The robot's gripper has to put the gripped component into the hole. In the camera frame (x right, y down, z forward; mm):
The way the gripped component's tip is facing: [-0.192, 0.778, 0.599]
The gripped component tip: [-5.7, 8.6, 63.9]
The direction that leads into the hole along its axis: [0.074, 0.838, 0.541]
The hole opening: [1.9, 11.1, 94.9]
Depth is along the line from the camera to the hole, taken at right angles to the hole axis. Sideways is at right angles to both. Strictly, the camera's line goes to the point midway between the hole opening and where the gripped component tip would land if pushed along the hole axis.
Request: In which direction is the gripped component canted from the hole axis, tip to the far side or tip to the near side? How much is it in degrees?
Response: 6 degrees to the far side
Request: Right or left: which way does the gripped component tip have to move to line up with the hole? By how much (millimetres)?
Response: 8.4 mm right
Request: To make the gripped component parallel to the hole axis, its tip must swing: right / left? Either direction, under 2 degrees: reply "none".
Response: Right
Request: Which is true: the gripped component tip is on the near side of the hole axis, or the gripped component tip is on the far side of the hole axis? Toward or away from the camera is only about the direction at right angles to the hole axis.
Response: Near side
